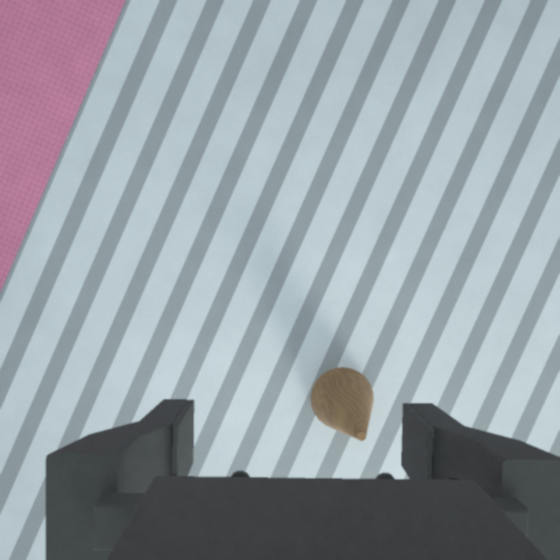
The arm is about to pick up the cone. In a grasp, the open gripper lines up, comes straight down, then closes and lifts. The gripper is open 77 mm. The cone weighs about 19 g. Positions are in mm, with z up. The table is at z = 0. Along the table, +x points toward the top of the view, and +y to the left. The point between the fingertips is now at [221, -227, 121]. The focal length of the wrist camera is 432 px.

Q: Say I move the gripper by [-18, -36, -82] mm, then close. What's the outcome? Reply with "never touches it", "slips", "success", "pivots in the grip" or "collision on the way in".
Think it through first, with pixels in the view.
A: Open fingertips: [285, 407] and [421, 409]
Their height above the table: 39 mm
Way in: clear.
The fingers overlap it by 25 mm from their tips.
Width at the pads: 18 mm
Once gripped, the pads press on it about 15° from head-on.
Weight: about 19 g
Center of mass: [346, 407], 1 mm horizontally from the middle of where it's gripped
The pads can hold that.
Answer: success

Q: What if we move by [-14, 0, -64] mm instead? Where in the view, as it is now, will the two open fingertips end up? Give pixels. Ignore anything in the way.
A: [217, 411] and [365, 413]

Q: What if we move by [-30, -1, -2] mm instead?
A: [198, 508] and [402, 510]
